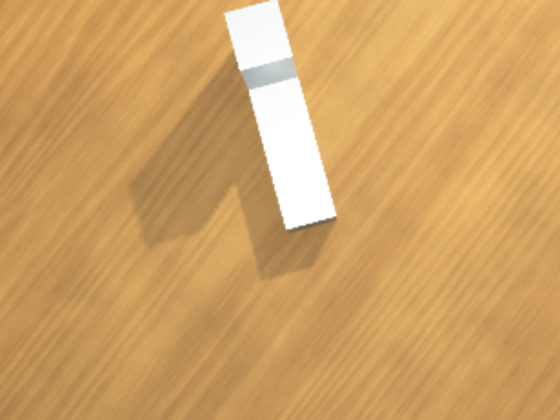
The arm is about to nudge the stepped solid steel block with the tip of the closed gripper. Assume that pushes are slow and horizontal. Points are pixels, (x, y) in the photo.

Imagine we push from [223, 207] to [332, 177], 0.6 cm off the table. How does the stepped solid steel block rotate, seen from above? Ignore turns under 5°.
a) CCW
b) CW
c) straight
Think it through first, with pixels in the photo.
In the photo, it goes mostly right.
The center of mass is at [277, 98]. Projected to the push's height, it's at [279, 103].
The push's line passes below the center of mass.
Pushing right, below the center of mass, turns it counterclockwise.
Answer: a
